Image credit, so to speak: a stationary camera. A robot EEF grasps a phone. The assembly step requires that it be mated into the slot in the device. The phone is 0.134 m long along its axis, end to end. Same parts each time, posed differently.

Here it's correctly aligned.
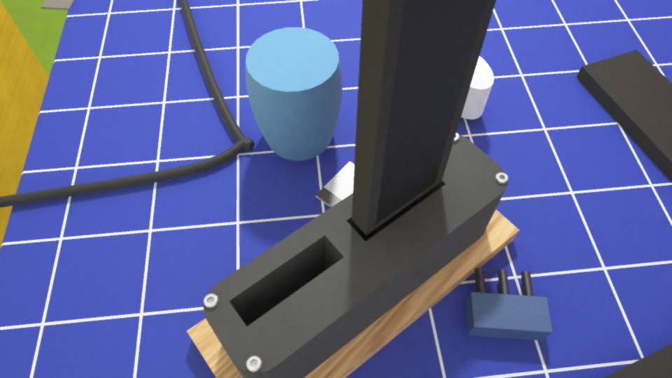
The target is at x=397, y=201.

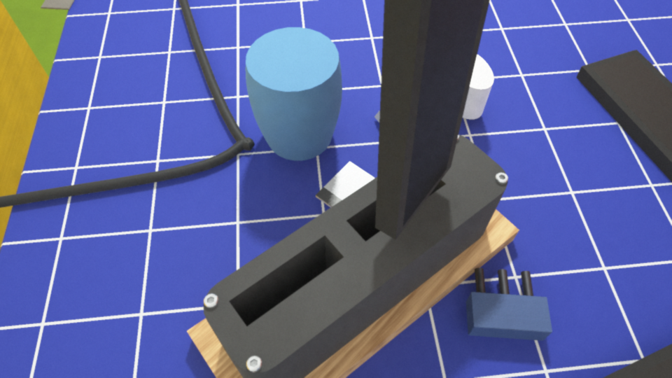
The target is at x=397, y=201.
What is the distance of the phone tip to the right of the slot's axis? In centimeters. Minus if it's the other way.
0.69
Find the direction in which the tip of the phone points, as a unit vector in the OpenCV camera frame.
[0.04, 0.57, 0.82]

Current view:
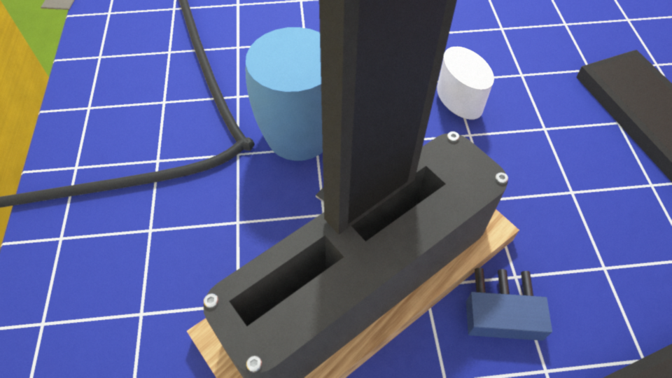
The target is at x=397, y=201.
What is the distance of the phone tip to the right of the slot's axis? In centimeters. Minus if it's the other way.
-1.22
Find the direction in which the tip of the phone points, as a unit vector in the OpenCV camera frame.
[-0.01, 0.55, 0.83]

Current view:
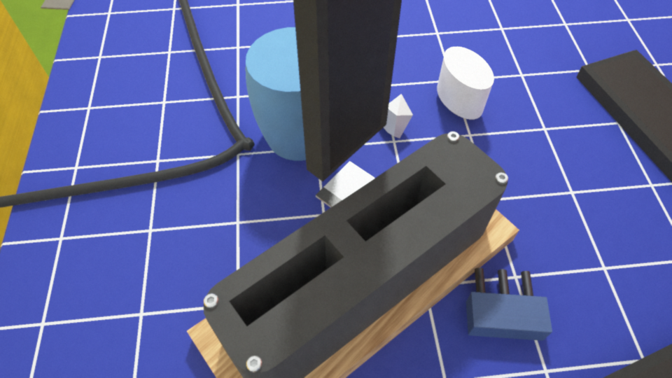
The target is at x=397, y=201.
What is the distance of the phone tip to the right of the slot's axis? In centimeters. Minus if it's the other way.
-2.54
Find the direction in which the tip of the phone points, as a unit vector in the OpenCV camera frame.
[0.00, 0.55, 0.83]

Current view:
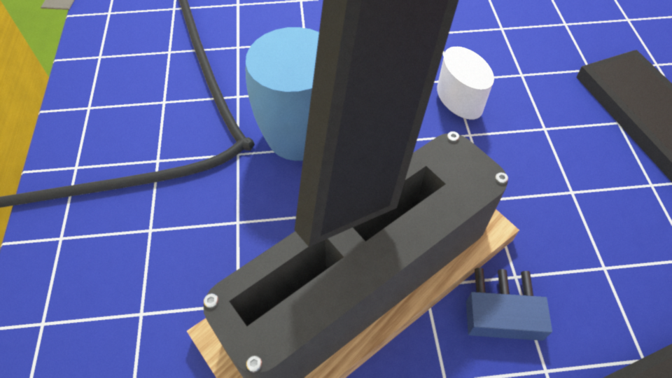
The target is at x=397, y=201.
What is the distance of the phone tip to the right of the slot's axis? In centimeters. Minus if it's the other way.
-2.05
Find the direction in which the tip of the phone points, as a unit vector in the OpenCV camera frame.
[-0.14, 0.75, 0.65]

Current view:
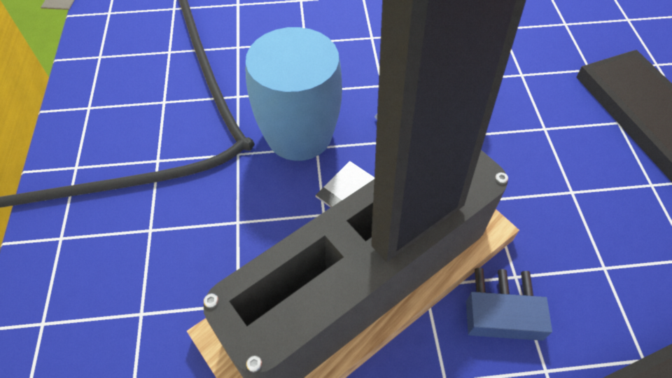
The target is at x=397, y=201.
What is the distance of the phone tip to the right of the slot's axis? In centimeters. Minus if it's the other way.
1.16
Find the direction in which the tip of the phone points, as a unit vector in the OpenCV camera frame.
[0.03, 0.58, 0.81]
